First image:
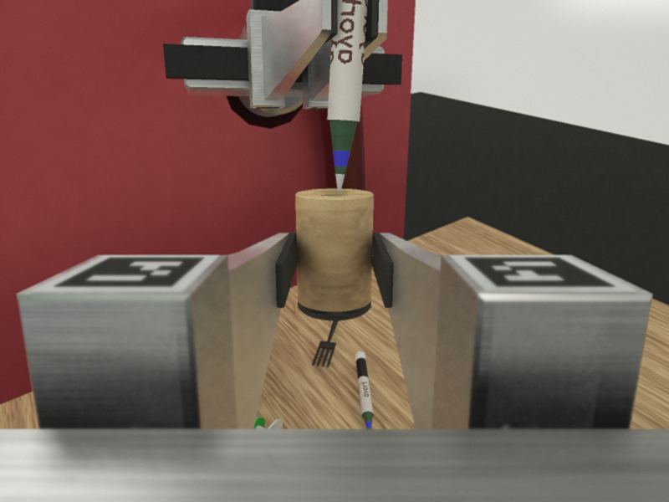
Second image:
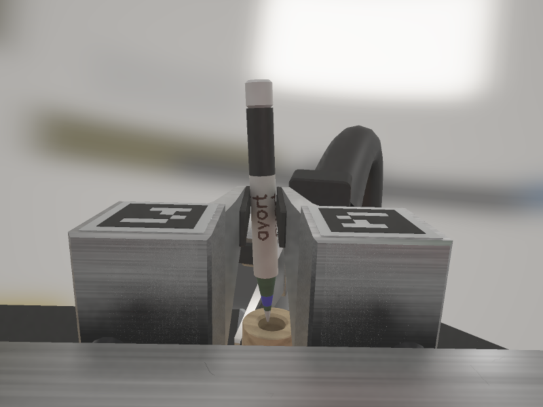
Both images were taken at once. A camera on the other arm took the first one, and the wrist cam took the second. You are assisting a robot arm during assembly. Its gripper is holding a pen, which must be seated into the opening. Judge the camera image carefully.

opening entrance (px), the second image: (271, 321)
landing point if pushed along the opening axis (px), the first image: (339, 192)
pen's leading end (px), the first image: (339, 190)
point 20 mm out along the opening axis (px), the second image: (273, 281)
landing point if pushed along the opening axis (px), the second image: (267, 322)
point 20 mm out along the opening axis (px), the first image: (334, 133)

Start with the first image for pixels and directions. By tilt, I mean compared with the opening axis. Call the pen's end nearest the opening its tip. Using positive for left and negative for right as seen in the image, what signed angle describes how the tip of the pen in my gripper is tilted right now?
3°
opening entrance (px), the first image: (334, 193)

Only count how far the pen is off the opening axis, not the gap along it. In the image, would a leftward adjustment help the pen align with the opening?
Yes

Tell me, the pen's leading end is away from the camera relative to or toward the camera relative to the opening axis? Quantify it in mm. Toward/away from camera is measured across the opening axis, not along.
away, 1.0 mm
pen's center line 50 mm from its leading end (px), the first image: (348, 36)
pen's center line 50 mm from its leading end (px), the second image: (263, 216)
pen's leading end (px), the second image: (267, 321)

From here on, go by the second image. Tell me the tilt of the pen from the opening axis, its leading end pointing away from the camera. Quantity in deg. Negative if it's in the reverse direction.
0
